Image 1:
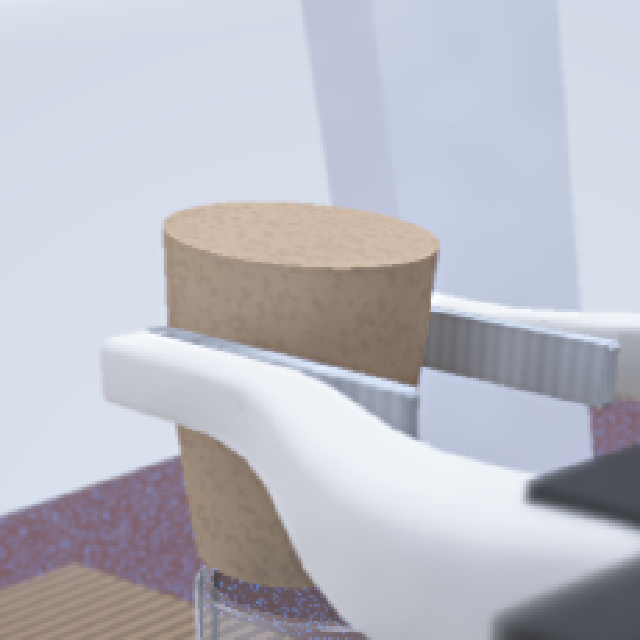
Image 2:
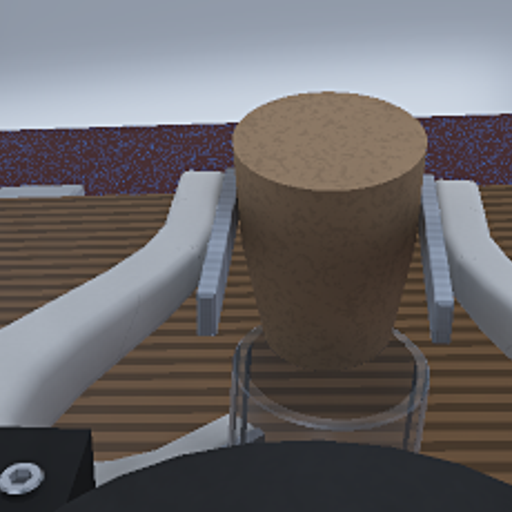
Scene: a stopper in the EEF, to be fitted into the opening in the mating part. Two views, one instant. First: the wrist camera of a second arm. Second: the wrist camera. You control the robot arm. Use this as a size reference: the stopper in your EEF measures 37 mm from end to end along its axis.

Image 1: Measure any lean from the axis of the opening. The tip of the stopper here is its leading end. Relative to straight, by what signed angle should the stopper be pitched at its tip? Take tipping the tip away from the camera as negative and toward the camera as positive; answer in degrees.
+8°
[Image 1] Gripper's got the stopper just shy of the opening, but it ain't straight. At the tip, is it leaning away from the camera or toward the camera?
Away
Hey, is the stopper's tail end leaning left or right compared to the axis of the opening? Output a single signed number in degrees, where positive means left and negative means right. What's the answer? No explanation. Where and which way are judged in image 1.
-2
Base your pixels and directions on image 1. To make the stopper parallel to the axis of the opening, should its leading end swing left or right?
right
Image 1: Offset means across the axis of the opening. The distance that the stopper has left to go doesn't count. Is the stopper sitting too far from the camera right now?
Yes
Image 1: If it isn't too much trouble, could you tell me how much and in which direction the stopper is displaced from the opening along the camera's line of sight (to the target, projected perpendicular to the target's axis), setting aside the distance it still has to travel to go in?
4.3 mm away from the camera
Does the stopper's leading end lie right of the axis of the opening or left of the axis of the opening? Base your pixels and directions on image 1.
left
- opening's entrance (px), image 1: (332, 579)
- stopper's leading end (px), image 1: (286, 546)
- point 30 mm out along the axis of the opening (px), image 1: (341, 316)
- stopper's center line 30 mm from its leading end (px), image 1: (299, 294)
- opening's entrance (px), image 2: (332, 363)
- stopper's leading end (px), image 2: (328, 325)
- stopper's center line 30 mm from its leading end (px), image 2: (329, 174)
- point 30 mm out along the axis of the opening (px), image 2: (349, 198)
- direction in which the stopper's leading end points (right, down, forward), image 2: [-0.02, 0.86, 0.50]
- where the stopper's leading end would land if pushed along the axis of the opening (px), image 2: (326, 338)
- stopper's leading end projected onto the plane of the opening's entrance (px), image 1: (285, 566)
